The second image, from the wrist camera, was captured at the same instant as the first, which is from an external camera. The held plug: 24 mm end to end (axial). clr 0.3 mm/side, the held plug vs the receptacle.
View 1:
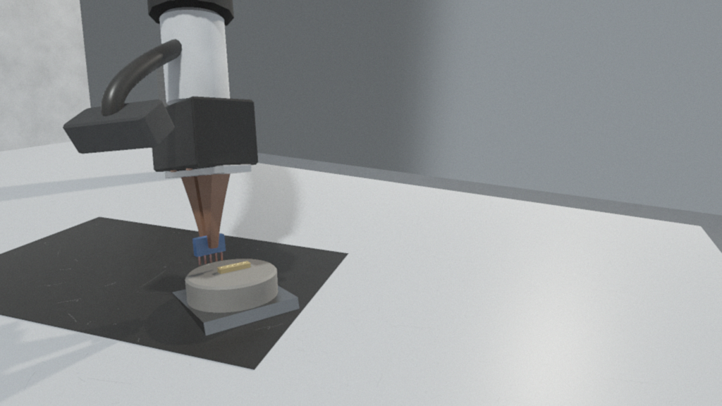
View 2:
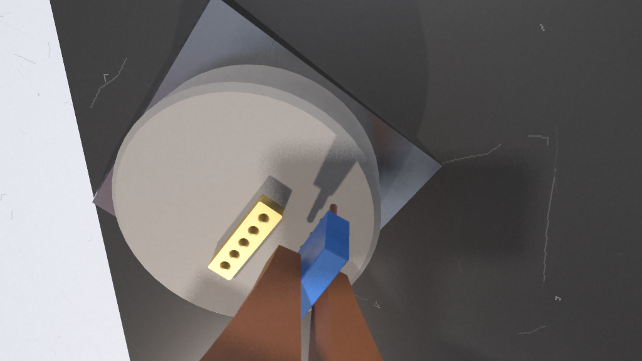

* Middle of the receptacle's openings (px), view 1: (234, 265)
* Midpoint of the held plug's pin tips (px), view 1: (210, 262)
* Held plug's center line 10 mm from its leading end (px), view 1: (210, 251)
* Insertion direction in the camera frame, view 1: [0.02, 0.98, 0.19]
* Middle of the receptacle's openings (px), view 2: (243, 242)
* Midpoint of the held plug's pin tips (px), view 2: (313, 234)
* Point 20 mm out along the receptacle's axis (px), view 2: (225, 288)
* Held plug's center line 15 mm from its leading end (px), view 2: (308, 269)
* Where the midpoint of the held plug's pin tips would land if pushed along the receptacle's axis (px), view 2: (314, 229)
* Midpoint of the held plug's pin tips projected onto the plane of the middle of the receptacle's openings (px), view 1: (211, 265)
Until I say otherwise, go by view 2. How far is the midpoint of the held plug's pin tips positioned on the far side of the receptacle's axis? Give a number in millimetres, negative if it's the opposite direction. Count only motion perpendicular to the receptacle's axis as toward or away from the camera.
-10.4
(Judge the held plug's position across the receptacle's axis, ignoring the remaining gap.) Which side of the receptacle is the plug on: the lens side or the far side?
the lens side
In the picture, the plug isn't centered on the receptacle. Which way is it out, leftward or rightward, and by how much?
Rightward, 17.6 mm
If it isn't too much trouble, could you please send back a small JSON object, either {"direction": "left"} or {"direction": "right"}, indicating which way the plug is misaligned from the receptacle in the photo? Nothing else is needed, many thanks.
{"direction": "right"}
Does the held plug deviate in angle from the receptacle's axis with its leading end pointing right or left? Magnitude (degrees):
Left, 1°
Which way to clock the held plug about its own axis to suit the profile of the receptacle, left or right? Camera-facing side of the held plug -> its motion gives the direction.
Right
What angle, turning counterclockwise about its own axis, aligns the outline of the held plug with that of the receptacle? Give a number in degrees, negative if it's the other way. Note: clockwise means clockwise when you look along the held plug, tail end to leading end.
-5
